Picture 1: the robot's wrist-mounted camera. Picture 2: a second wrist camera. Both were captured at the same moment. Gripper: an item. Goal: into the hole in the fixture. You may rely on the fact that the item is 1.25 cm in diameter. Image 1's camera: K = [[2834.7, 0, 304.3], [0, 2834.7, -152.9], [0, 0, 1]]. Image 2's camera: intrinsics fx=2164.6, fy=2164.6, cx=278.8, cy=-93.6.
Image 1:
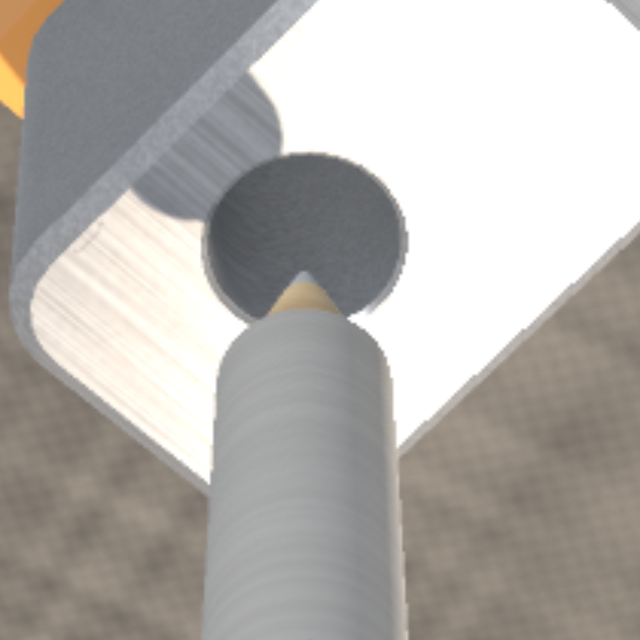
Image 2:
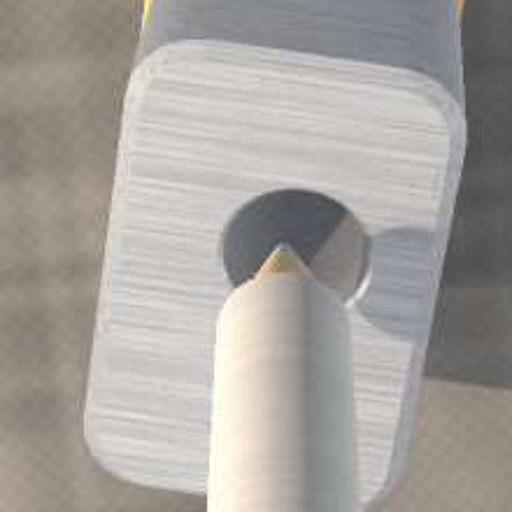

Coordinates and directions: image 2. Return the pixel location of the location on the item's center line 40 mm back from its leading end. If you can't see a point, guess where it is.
(284, 480)
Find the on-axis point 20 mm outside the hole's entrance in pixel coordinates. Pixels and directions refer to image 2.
(286, 368)
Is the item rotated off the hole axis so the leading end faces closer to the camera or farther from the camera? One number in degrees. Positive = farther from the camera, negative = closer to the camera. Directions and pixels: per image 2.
+2
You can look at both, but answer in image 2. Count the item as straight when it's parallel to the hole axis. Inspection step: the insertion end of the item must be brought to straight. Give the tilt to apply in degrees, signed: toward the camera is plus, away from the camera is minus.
2°
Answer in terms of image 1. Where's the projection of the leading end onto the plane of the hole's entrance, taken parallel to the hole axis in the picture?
(303, 270)
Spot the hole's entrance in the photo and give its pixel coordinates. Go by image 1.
(304, 245)
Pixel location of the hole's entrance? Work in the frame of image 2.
(295, 257)
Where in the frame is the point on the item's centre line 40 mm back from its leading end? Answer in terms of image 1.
(304, 580)
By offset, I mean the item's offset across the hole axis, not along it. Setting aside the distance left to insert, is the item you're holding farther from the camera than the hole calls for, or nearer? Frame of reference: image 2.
Nearer
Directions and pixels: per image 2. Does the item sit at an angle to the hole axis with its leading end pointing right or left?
Left
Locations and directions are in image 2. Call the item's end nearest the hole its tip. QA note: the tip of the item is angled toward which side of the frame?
Left
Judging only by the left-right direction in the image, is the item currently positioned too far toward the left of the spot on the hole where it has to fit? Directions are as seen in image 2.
Yes
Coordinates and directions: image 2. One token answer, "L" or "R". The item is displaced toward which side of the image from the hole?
L
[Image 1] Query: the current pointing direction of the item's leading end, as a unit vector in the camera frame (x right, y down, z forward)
[0.00, -0.33, 0.95]
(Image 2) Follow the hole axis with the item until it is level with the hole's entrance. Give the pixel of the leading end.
(284, 241)
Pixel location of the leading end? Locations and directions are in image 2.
(283, 248)
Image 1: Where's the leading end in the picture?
(304, 279)
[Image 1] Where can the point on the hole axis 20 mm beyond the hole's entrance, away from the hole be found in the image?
(322, 378)
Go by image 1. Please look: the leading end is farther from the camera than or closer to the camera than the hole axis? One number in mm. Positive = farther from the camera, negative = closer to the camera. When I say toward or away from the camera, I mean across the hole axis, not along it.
+2.1
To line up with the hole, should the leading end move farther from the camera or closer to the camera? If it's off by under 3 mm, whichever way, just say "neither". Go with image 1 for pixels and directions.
neither
